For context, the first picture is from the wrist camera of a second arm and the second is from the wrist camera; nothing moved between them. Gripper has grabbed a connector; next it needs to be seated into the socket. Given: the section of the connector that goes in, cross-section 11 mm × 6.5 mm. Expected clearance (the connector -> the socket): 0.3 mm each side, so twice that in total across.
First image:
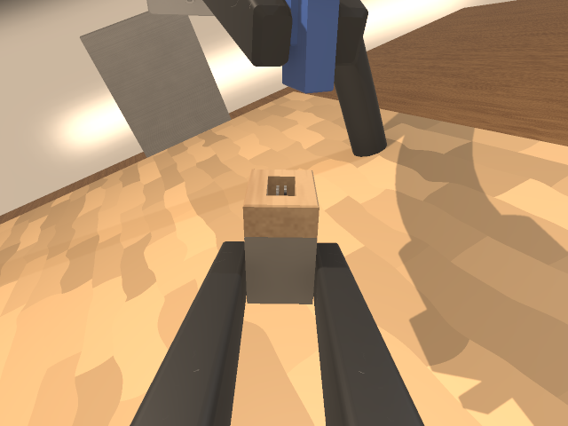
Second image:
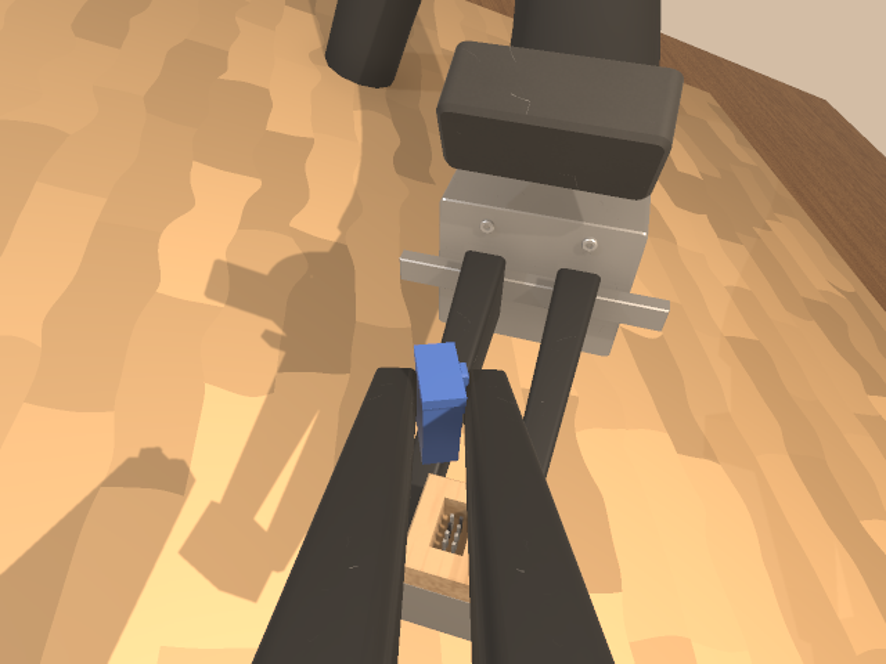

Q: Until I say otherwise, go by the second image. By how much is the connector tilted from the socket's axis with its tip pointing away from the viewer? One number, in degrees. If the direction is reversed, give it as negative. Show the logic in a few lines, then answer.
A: If it were straight, the connector would be seen about 36° from end-on
It's seen about 36° from end-on
Its tail end leans 36 - 36 = 0°
So: 0

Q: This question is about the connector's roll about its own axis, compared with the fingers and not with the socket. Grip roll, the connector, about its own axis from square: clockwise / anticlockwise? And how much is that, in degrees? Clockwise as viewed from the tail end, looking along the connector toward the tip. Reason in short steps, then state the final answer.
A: Across its tip, its midline runs from (418, 440) to (453, 436)
Square in the fingers, that would run from (418, 437) to (453, 439)
So it's rolled about 9° anticlockwise
So: 9° anticlockwise

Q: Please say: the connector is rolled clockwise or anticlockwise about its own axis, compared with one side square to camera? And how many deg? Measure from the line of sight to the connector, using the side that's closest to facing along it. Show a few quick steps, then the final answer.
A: Across its tip, its midline runs from (418, 440) to (453, 436)
Square to the camera, that would run from (418, 437) to (453, 439)
So it's rolled about 10° anticlockwise
So: 10° anticlockwise

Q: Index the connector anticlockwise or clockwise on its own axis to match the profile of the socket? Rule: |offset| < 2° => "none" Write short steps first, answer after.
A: Across its tip, its midline runs from (418, 440) to (453, 436)
Matched to the socket, that would run from (419, 434) to (453, 442)
So it's rolled about 24° anticlockwise
So: Clockwise

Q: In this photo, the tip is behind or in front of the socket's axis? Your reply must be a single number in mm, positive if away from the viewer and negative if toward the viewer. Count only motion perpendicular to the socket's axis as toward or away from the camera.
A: +4.2

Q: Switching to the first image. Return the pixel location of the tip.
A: (306, 87)

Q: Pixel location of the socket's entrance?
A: (281, 185)

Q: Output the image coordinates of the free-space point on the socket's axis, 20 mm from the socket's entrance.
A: (282, 104)

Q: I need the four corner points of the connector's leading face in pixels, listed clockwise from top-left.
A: (282, 84), (308, 82), (333, 91), (304, 94)

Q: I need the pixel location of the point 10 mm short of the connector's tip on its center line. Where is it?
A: (308, 35)

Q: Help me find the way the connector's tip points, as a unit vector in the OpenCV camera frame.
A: [-0.01, 0.87, 0.49]

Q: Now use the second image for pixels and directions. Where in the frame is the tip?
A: (436, 438)

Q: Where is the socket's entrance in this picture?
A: (453, 525)

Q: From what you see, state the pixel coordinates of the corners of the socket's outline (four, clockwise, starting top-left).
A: (444, 497), (476, 505), (462, 556), (428, 546)

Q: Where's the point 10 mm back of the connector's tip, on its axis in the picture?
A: (437, 403)

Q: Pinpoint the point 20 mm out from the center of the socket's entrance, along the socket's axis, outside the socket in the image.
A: (457, 472)

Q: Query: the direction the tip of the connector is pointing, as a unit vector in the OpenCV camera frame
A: [-0.03, 0.73, 0.69]

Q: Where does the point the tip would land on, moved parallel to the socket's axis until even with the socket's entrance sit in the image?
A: (434, 506)

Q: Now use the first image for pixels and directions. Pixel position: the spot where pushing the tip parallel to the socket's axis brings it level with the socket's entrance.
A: (302, 191)

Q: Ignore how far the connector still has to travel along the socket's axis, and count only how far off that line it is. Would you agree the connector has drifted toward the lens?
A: Yes

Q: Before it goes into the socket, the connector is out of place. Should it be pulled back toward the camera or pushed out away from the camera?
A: Pushed out
